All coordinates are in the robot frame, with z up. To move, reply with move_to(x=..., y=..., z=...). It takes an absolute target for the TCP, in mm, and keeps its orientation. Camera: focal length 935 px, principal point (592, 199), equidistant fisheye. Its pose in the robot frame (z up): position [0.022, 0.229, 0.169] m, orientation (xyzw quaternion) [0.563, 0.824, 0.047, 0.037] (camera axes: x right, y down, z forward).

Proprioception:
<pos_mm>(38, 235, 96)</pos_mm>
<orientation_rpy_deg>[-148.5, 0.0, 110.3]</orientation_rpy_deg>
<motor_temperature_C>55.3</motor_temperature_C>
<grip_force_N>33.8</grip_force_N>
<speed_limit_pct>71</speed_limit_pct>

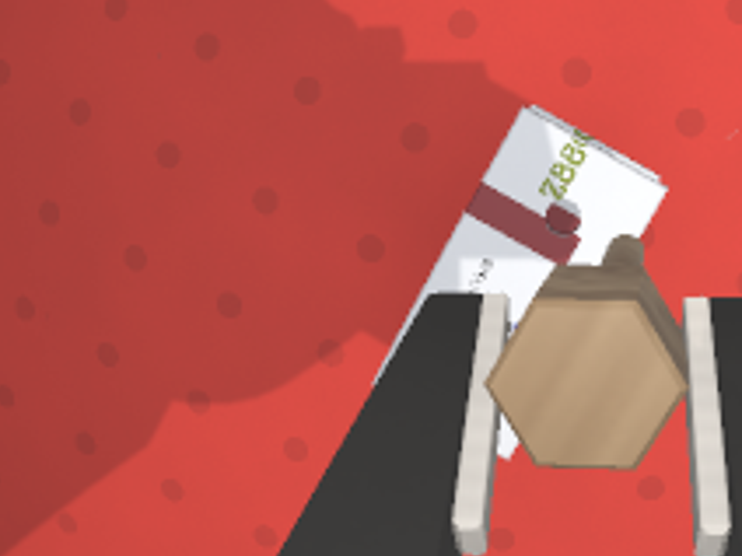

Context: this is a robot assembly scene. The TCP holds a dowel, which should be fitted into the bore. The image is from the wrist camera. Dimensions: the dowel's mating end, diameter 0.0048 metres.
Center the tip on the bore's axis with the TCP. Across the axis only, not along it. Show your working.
Now at (38, 235, 96)
Move by (3, -8, 0)
x: 38 + 3 = 41
y: 235 - 8 = 227
z: 96 + 0 = 96
Answer: move_to(x=41, y=227, z=96)
